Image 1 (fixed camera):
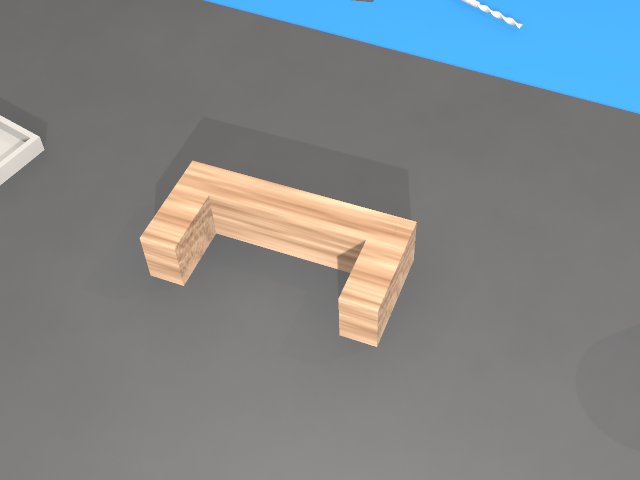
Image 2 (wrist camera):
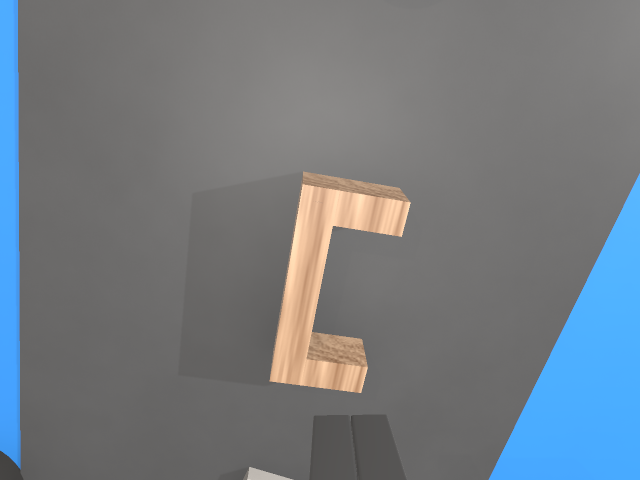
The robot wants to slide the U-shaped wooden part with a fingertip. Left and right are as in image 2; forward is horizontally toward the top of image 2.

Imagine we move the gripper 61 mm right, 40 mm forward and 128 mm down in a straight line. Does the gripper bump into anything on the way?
No
